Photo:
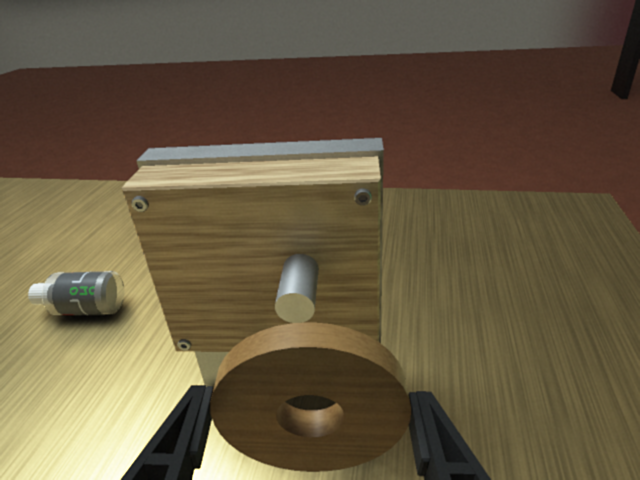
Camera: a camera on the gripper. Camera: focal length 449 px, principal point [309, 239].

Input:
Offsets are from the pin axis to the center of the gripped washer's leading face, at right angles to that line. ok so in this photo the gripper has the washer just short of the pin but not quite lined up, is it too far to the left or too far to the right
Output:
too far to the right
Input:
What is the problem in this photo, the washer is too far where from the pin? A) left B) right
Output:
B
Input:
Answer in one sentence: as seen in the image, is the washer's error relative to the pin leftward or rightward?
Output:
Its error is rightward.
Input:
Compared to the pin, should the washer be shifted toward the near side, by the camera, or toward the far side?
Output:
Toward the far side, 12.0 mm.
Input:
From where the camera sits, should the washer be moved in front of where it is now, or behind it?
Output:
behind
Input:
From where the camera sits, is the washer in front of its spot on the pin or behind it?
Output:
in front
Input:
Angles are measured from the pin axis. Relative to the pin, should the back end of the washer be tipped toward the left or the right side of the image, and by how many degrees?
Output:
Toward the left side, 3 degrees
